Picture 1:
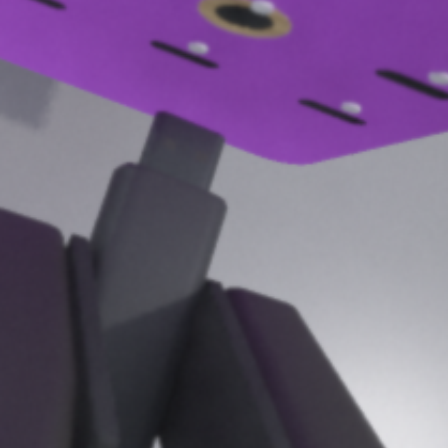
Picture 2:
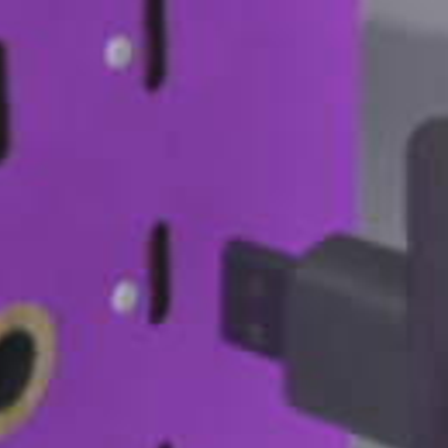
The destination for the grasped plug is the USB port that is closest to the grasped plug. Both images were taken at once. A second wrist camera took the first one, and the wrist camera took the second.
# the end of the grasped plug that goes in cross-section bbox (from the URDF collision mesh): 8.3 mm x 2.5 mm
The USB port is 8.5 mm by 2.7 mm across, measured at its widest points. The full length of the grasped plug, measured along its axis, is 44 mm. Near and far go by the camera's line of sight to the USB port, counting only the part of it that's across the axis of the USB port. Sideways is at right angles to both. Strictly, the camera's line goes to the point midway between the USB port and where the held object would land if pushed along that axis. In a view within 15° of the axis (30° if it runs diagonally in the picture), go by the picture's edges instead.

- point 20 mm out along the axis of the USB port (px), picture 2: (390, 347)
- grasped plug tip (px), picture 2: (227, 288)
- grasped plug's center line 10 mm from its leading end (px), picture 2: (348, 331)

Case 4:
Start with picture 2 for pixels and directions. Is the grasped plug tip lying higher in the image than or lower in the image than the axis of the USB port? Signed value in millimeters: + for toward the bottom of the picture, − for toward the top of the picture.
0
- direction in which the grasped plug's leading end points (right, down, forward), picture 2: [-0.86, -0.19, 0.46]

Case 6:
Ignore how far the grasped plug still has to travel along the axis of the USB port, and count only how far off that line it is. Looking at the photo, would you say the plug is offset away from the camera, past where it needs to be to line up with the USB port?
No
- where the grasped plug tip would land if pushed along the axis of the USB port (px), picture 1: (210, 56)
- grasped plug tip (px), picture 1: (191, 124)

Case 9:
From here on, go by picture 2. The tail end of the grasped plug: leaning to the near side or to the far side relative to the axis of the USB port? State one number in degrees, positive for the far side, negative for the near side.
1
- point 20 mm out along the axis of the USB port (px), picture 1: (134, 222)
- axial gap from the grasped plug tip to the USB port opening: 8 mm
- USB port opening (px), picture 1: (184, 54)
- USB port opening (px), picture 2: (158, 274)
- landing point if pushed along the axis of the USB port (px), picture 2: (136, 260)

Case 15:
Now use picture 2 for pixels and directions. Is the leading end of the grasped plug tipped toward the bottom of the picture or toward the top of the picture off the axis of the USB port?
up

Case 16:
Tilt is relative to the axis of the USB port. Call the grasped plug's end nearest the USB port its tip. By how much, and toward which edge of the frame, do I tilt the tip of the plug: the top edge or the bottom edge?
2° toward the bottom edge
